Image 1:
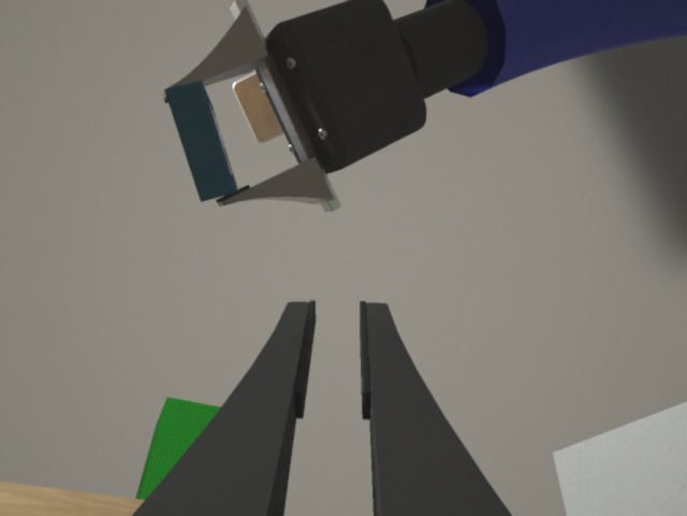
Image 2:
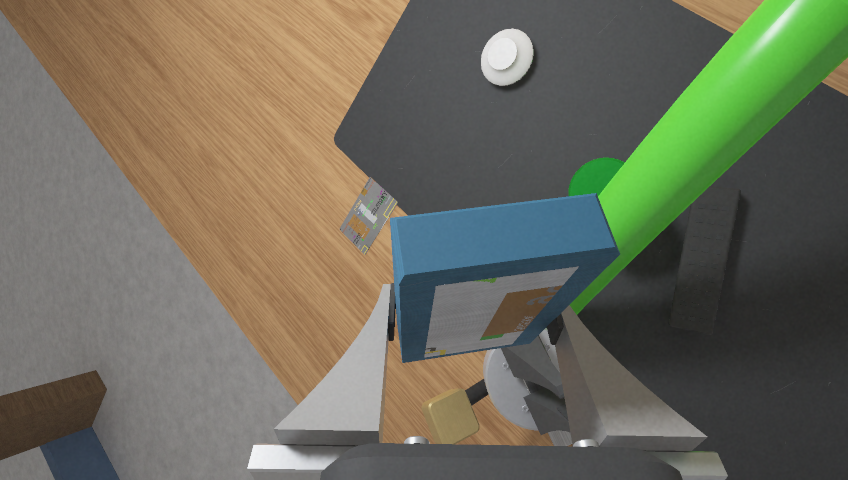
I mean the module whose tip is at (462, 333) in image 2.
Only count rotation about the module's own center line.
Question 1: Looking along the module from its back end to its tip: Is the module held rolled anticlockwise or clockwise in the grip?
anticlockwise
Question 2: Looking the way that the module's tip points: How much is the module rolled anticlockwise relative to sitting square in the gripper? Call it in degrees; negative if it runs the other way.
10
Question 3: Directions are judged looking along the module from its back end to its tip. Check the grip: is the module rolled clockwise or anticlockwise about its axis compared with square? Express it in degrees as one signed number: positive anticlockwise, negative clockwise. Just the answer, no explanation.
10
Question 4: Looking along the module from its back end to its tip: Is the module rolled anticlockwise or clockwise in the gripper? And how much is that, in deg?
anticlockwise, 10 deg
